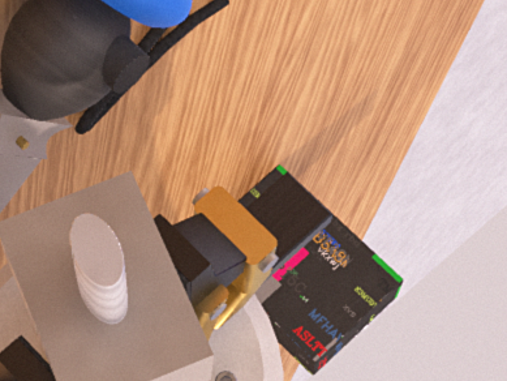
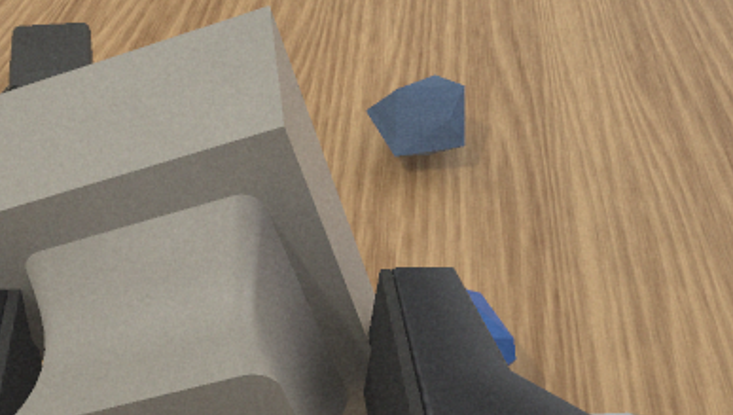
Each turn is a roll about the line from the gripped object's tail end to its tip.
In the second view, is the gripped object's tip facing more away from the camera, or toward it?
Away
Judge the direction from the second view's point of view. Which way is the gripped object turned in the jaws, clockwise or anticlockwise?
Anticlockwise
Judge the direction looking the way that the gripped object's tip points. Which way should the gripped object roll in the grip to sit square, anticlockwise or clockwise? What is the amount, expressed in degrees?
20 degrees clockwise
